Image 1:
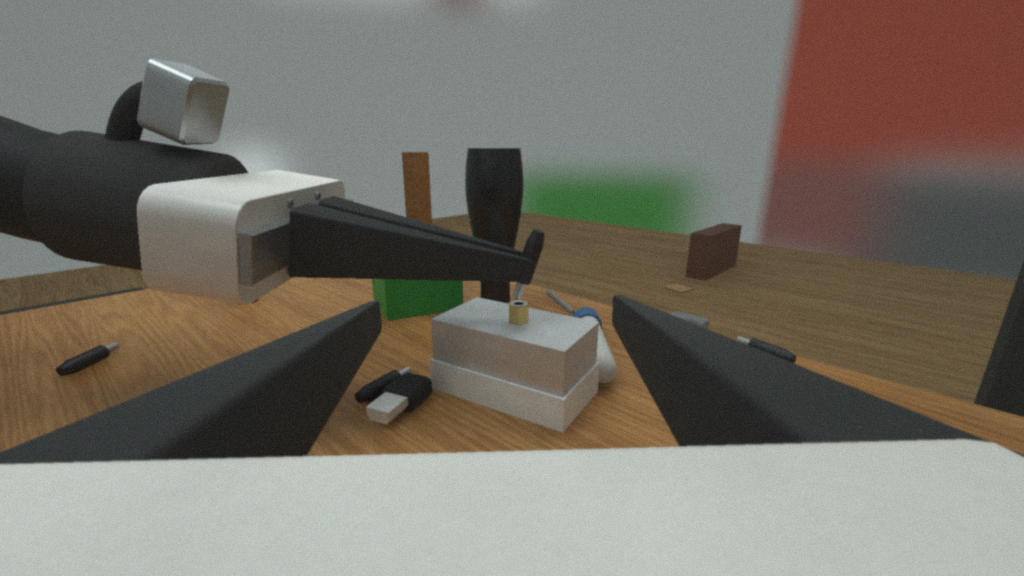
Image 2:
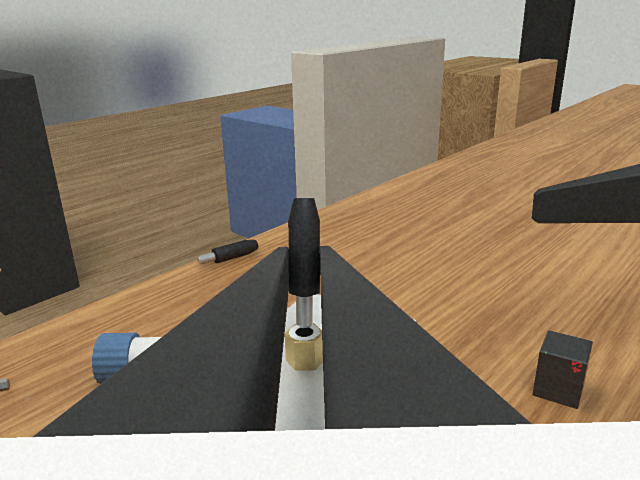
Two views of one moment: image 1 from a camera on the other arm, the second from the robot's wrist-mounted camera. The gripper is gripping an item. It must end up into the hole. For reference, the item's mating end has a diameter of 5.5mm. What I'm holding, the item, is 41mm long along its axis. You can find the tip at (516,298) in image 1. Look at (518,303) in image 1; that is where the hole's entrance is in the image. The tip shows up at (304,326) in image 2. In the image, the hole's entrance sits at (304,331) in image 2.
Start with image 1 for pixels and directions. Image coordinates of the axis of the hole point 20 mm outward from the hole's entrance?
(518,269)
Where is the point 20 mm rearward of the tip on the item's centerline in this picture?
(527,266)
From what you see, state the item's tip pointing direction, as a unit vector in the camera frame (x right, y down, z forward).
[-0.30, 0.90, 0.32]
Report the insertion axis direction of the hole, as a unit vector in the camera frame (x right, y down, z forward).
[0.00, 0.95, 0.31]
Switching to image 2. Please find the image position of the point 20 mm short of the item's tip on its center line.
(304,264)
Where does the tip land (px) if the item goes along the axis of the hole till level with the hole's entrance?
(304,334)
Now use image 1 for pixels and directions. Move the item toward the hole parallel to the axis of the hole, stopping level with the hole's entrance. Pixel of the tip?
(516,303)
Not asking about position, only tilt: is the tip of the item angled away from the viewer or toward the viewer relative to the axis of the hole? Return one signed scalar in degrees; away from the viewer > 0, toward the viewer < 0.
1
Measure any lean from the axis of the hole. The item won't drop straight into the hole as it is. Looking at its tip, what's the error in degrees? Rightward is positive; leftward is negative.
-17°
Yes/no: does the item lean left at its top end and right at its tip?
no
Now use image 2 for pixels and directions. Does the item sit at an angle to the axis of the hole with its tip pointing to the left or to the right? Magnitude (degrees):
2 degrees left
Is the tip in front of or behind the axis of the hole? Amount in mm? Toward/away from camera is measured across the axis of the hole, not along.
1.5 mm in front
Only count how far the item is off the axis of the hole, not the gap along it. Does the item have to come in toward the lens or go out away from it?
out
